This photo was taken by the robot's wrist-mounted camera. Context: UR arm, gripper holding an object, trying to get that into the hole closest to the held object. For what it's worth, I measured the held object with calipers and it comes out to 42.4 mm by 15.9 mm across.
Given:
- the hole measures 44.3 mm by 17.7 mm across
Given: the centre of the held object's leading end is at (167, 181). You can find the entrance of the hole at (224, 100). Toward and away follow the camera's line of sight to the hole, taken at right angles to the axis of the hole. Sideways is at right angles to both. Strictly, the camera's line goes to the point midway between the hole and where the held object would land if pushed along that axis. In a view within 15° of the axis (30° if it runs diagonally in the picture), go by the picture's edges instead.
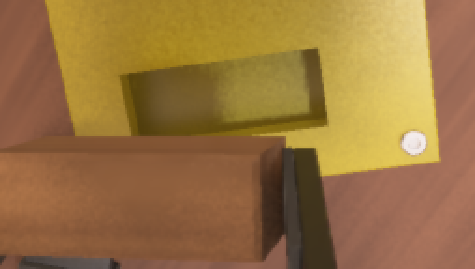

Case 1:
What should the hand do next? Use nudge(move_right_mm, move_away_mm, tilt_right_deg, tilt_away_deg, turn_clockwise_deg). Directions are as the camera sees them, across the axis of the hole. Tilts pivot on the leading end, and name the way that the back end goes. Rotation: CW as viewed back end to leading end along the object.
nudge(2.7, -6.4, 11, 3, -6)
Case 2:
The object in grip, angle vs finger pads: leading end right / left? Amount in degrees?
Right, 12°
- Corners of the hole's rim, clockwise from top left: (118, 74), (318, 47), (328, 125), (134, 151)
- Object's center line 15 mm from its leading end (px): (136, 197)
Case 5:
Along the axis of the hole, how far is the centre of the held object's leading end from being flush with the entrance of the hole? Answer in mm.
Unclear from nearly end-on: roughly 38 to 58 mm. A side view would help.
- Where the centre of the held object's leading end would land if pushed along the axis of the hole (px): (200, 119)
